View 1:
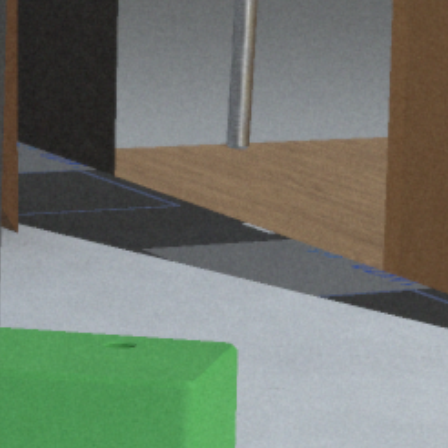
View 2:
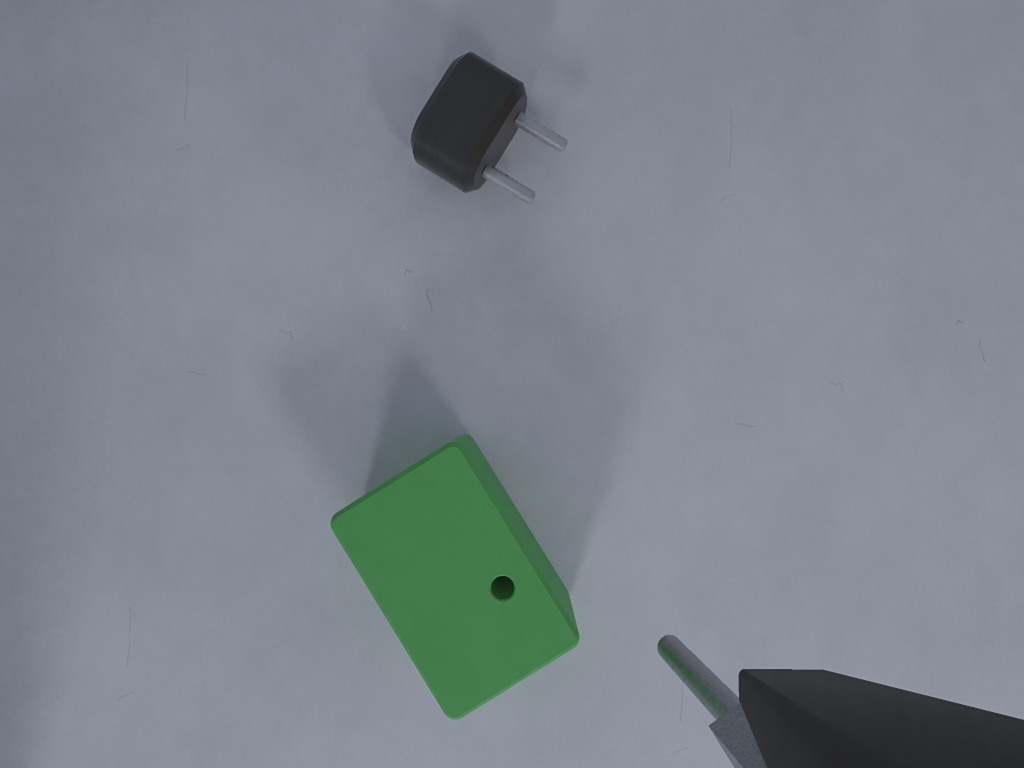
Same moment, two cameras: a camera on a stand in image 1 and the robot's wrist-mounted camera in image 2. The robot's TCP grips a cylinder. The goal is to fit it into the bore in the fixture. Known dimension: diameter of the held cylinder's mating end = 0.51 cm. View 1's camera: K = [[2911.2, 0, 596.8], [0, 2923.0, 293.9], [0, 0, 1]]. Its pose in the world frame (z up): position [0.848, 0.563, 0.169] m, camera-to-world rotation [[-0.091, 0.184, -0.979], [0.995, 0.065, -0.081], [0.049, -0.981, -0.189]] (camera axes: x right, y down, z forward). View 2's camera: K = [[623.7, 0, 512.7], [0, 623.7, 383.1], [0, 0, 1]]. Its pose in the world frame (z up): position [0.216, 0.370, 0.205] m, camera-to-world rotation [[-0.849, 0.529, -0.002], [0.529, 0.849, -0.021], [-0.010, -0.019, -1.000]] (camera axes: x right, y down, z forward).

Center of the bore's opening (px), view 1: (119, 344)
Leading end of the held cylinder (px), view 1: (237, 148)
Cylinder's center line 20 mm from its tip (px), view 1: (242, 57)
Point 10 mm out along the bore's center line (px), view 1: (120, 299)
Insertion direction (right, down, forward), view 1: [-0.05, 0.98, 0.19]
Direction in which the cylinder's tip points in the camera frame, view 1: [-0.07, 0.99, 0.08]
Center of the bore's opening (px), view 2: (502, 588)
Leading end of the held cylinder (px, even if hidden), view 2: (668, 646)
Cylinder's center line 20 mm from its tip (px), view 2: (706, 686)
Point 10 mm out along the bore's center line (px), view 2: (501, 600)
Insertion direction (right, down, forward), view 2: [0.01, 0.02, 1.00]
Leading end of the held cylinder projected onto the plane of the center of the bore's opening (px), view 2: (633, 587)
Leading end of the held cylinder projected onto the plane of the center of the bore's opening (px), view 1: (233, 323)
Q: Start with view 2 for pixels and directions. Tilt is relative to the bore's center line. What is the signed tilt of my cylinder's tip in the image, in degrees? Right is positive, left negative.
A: -6°
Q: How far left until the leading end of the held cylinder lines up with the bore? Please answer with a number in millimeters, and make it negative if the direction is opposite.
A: +34
